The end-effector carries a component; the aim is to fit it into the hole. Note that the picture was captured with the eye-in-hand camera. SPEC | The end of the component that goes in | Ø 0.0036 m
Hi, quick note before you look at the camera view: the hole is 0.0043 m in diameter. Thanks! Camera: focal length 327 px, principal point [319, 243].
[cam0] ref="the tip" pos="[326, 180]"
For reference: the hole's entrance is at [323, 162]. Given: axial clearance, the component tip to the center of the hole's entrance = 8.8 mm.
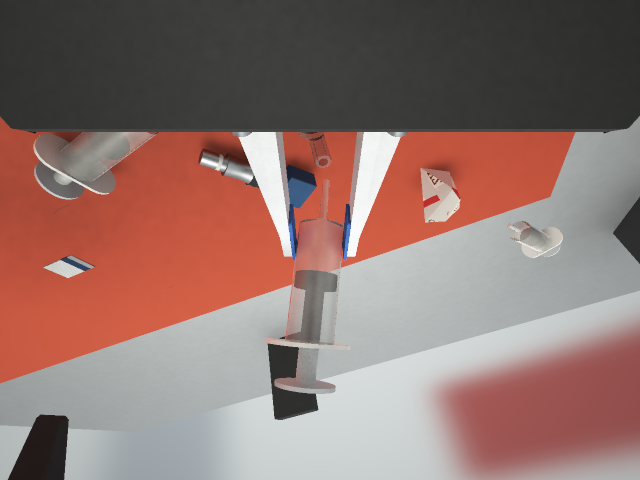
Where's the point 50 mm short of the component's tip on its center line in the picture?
[314, 292]
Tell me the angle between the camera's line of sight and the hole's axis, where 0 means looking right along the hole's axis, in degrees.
41.8°
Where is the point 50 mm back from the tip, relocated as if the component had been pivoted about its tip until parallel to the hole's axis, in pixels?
[353, 276]
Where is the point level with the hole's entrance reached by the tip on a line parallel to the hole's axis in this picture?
[322, 167]
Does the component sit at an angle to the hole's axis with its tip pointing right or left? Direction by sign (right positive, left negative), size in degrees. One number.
19.6
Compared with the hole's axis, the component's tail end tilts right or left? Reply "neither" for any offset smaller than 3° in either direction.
Left
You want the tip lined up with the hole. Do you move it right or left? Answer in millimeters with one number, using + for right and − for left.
0.9
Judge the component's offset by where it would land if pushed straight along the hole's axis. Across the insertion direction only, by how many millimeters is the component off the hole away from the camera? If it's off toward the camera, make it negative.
+2.9 mm
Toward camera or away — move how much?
2.9 mm toward the camera.
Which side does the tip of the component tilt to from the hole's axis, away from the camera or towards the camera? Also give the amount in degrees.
Towards, 17.4°
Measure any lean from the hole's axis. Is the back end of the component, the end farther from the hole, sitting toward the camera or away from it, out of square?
Away from it
